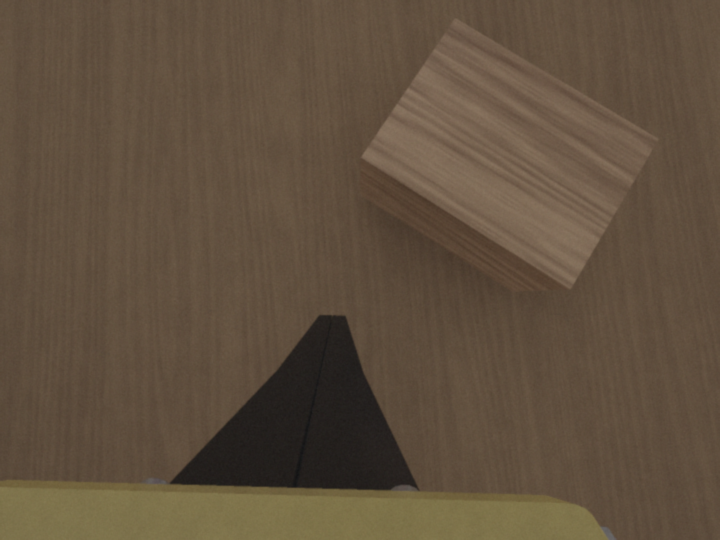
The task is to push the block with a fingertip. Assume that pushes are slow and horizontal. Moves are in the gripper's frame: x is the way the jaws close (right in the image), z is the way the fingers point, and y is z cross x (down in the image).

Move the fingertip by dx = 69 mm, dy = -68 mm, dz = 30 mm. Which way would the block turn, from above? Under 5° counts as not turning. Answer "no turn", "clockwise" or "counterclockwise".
no turn

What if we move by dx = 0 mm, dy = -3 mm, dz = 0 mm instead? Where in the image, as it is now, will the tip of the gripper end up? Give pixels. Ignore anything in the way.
(332, 325)

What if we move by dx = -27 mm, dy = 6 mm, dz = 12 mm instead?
(274, 327)
